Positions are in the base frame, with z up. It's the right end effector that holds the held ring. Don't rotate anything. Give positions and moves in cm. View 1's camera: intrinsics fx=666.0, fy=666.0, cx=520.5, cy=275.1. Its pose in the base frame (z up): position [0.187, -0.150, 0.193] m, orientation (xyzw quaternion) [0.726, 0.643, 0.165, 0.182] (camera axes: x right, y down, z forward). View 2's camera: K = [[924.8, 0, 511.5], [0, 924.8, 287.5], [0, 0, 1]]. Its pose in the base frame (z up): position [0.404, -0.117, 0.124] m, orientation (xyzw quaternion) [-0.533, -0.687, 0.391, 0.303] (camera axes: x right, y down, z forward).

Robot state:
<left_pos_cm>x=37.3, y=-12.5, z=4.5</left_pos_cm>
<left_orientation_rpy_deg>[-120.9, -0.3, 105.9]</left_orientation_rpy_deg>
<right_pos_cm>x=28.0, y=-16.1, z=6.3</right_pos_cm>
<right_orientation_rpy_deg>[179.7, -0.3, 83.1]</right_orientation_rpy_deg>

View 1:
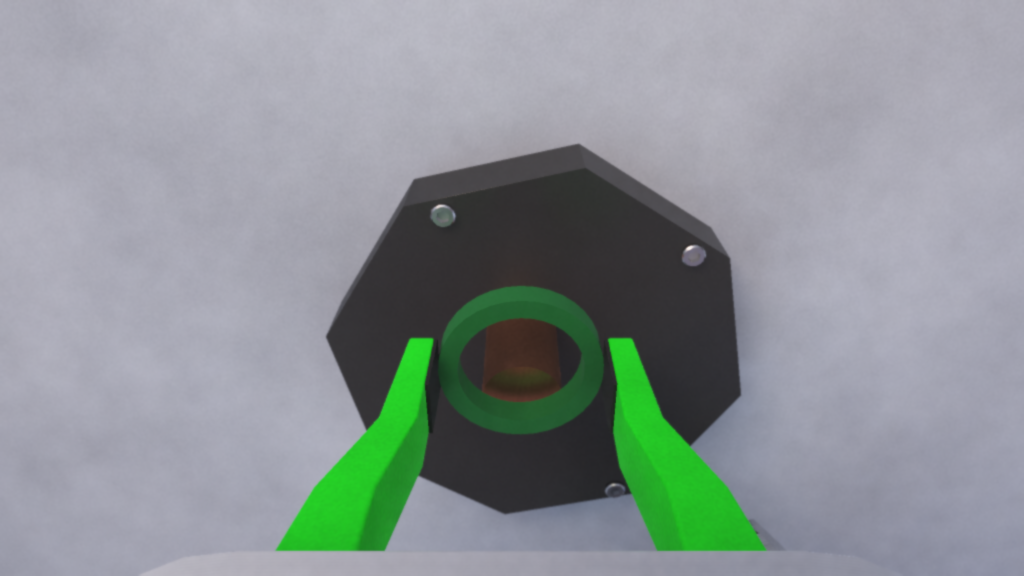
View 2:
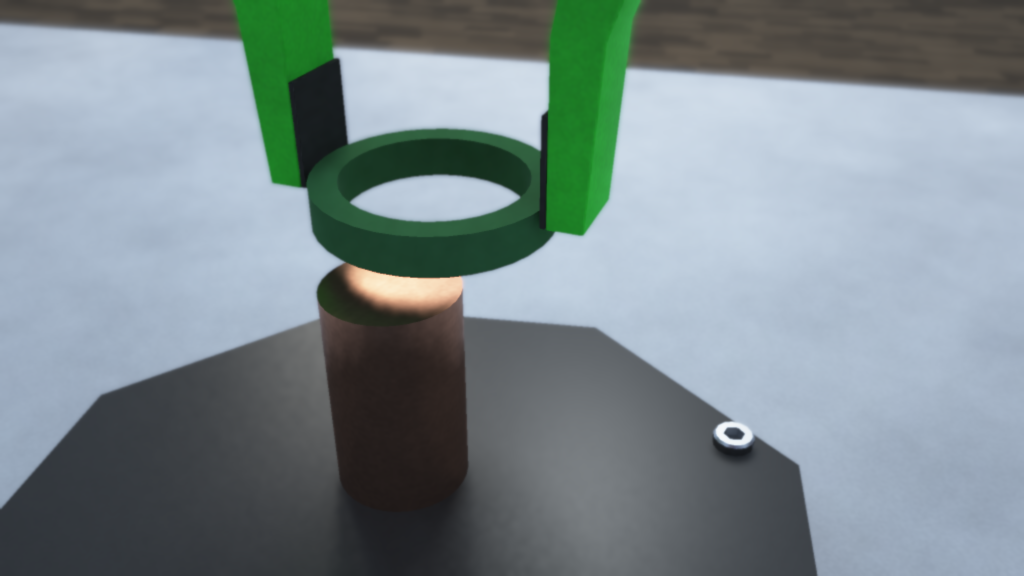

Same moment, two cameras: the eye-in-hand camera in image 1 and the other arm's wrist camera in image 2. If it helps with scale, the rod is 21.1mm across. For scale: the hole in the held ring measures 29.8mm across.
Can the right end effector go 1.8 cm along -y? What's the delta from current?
x=0.0, y=-1.8, z=0.0
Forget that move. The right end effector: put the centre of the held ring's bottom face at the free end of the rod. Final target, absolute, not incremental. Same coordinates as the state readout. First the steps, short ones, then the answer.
Now at x=28.0, y=-16.1, z=6.3
Move by x=1.7, y=-0.2, z=-0.4
x: 28.0 + 1.7 = 29.7
y: -16.1 - 0.2 = -16.3
z: 6.3 - 0.4 = 5.9
So: x=29.7, y=-16.3, z=5.9
